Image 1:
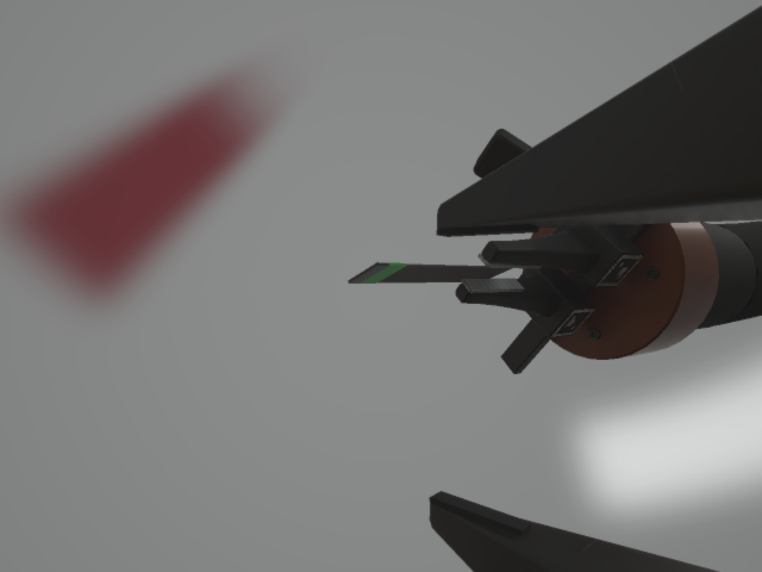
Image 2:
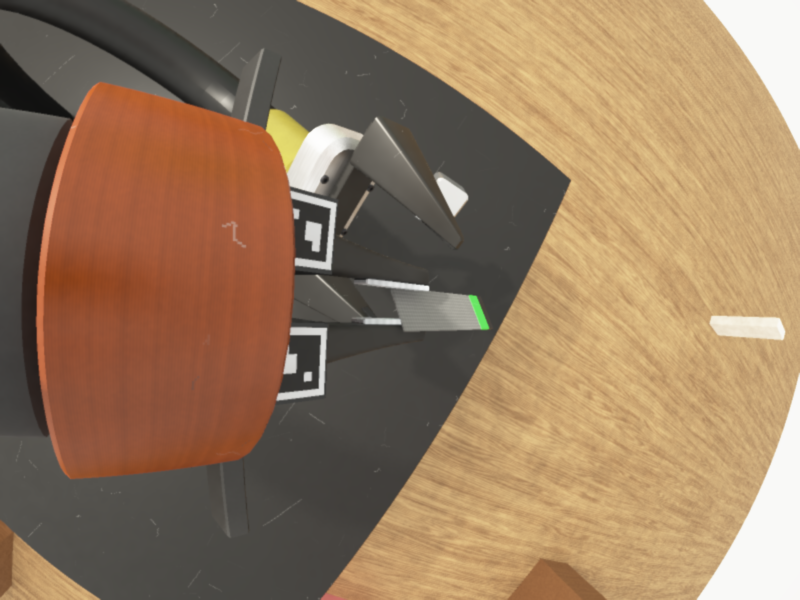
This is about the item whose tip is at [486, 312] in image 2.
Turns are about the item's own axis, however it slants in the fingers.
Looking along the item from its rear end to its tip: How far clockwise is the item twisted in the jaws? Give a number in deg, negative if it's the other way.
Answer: -29
